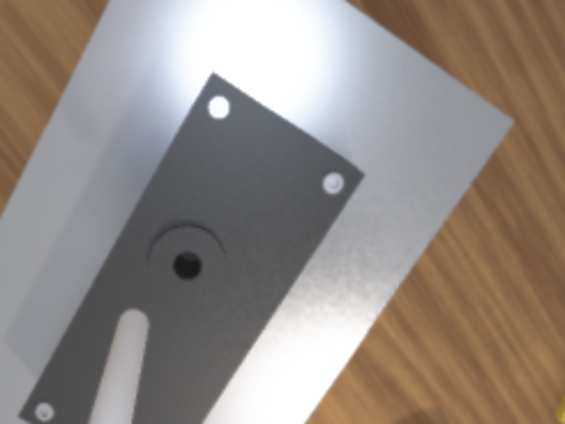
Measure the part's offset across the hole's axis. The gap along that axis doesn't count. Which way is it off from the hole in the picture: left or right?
Left
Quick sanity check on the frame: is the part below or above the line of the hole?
Below
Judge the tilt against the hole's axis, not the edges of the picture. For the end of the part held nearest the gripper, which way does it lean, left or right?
right
